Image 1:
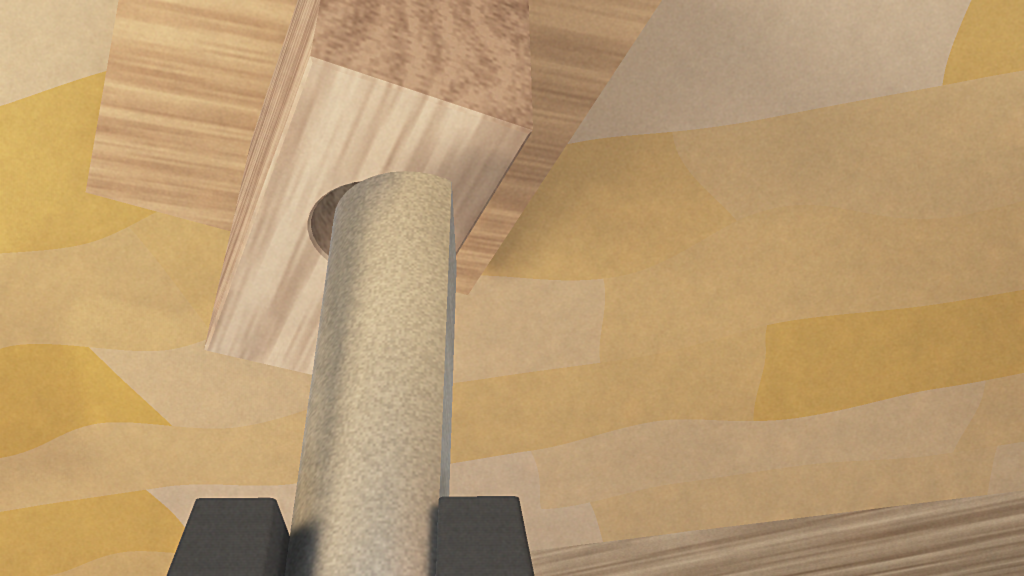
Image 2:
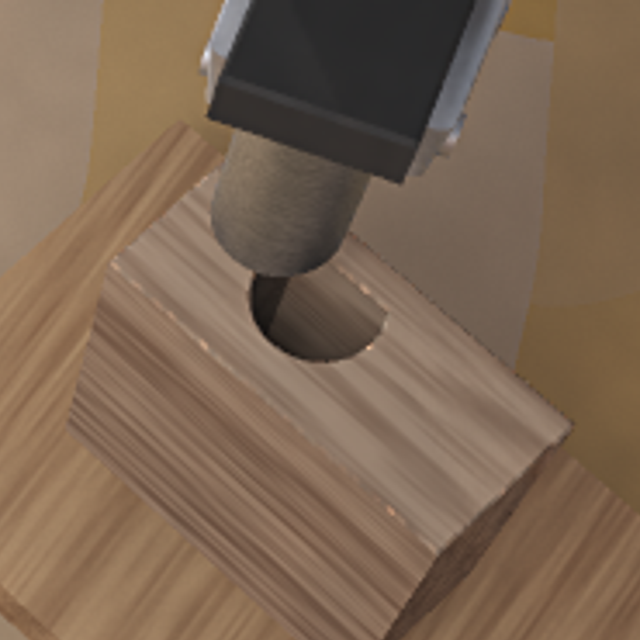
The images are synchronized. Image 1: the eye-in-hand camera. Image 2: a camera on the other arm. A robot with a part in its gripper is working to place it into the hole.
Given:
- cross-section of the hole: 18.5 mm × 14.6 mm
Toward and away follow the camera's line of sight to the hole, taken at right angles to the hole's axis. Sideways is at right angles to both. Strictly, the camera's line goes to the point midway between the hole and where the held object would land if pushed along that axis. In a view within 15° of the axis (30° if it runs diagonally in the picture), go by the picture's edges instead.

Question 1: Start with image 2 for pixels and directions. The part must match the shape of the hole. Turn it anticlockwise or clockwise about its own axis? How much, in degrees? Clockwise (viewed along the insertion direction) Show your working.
Across its tip, its midline runs from [218, 198] to [337, 239]
Matched to the hole, that would run from [232, 179] to [324, 258]
So it's rolled about 24° anticlockwise
So: 24 degrees clockwise
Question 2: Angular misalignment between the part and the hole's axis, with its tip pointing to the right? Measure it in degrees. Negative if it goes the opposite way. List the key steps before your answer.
Tip at [277, 218]
10 mm back along its center line: [295, 173]
If it were straight, that would be at [295, 173]
The difference has a component of 0.0 px to the left
At about 7.81 px/mm, that's 0.0 / 7.81 = 0.0 mm
Its back end leans asin(0.0 / 10) = 0° that way
So: 0
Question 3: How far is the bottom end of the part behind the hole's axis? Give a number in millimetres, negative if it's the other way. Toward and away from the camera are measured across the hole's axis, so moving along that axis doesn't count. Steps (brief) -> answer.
Image 2: tip at [277, 218], hole at [319, 299]
Image 1: tip at [411, 221], hole at [381, 232]
Let g be the gap along the axis, d the offset away from image 2's camera, and s the offset to the right in image 2
s ≈ -9.2 mm
In image 2 it looks 7.5 mm out along the axis: 0.55 g + 0.83 d + 0.02 s = 7.5
In image 1 it looks -1.7 mm out along the axis: 0.74 g - 0.1 d + 0.66 s = -1.7
Solving: g = 6.6 mm, d = 4.9 mm
So: 4.9
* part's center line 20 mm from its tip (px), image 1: [401, 357]
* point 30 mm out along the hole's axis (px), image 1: [362, 429]
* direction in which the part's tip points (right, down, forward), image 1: [-0.01, -0.77, 0.63]
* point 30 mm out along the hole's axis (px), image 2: [378, 165]
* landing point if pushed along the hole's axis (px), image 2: [267, 246]
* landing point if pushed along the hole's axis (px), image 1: [413, 182]
